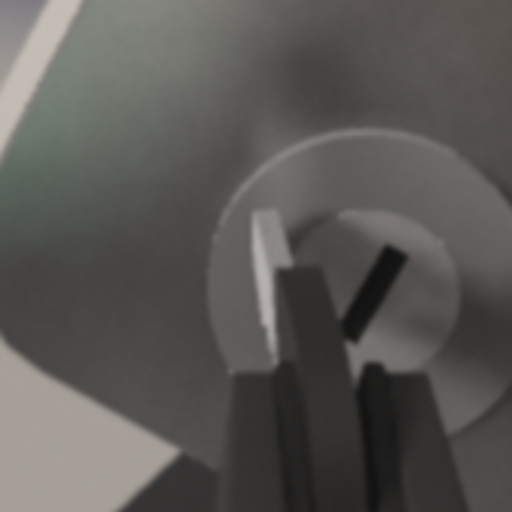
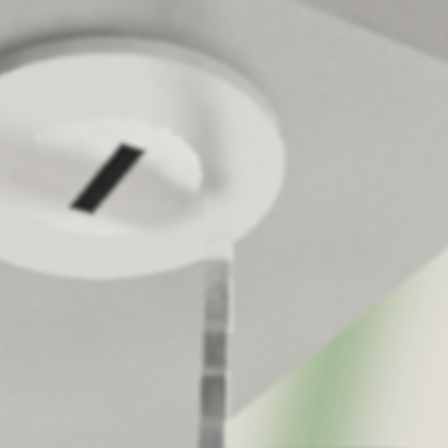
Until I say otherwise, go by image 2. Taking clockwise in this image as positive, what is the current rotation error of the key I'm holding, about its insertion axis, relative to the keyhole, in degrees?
-32°
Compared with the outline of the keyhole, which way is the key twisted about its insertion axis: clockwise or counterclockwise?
It's twisted counterclockwise.
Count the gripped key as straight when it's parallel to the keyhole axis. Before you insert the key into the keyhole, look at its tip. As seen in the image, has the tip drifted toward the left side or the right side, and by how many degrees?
The right side, 6 degrees
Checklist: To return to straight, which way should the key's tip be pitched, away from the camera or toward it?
The tip should be pitched 3° toward the camera.
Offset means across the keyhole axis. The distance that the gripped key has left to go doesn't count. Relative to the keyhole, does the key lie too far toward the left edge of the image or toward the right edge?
It lies too far toward the right edge.
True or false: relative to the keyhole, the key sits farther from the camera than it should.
True
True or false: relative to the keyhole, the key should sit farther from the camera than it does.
False
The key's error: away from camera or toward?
Away from the camera.
